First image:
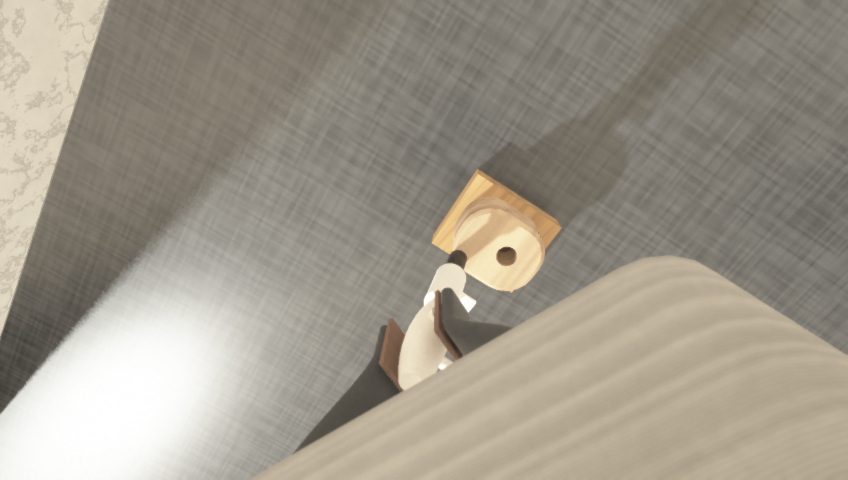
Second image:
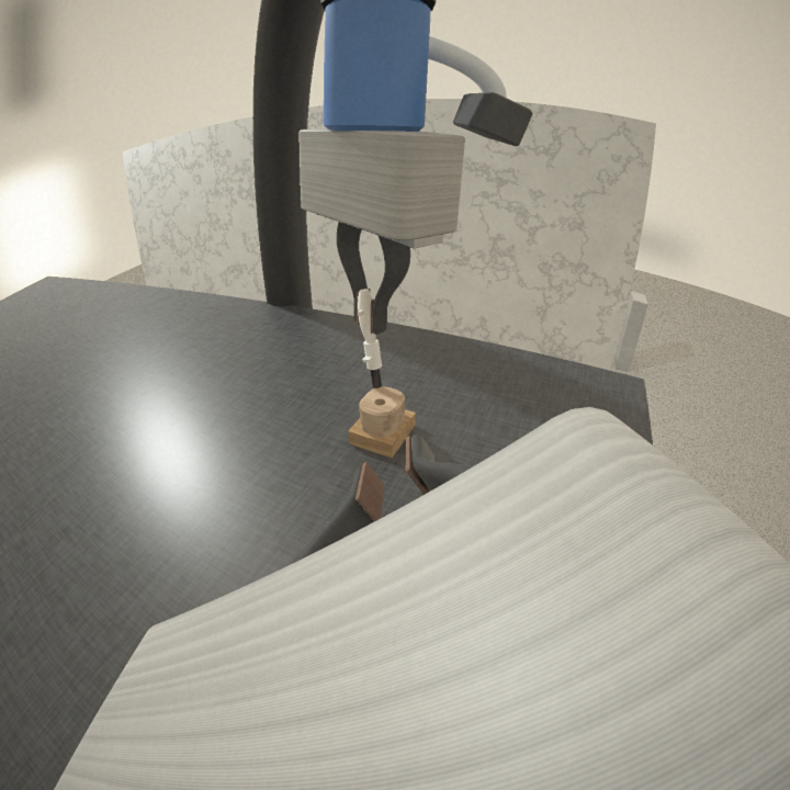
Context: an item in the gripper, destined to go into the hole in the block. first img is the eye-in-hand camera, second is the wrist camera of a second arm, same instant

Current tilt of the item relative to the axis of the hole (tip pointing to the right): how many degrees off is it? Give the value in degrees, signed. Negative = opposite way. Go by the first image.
9
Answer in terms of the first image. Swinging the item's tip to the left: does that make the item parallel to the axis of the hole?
yes
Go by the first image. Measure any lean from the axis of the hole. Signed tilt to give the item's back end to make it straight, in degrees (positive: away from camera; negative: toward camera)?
-4°
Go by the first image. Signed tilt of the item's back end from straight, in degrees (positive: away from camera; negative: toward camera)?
+4°
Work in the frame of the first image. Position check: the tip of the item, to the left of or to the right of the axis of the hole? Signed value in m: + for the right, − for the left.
-0.0178
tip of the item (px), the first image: (458, 257)
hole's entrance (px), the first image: (506, 256)
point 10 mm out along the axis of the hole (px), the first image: (509, 266)
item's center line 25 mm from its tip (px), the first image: (445, 290)
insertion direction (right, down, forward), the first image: [0.08, -0.32, 0.95]
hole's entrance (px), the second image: (380, 401)
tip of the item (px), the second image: (377, 386)
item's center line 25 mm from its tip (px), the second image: (372, 354)
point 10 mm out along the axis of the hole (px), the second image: (379, 389)
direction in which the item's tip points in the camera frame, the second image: [0.11, 0.89, 0.45]
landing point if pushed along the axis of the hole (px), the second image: (377, 387)
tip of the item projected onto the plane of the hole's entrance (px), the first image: (458, 256)
